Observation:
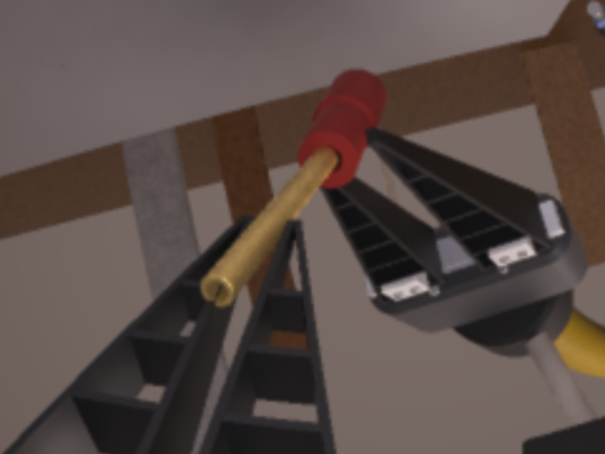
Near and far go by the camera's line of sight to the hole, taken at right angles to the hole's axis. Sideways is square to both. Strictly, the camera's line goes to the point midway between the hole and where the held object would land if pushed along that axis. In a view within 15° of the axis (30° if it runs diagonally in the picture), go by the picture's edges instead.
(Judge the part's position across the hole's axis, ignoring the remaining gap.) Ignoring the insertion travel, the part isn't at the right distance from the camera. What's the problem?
It's too close to the camera.
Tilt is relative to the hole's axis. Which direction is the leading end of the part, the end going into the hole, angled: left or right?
right
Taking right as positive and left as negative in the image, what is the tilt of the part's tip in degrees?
6°
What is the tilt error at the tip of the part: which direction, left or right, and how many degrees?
Right, 6°
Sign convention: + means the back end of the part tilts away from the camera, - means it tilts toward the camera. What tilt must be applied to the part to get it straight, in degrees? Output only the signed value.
+3
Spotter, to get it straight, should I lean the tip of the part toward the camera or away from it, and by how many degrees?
Toward the camera, 3°
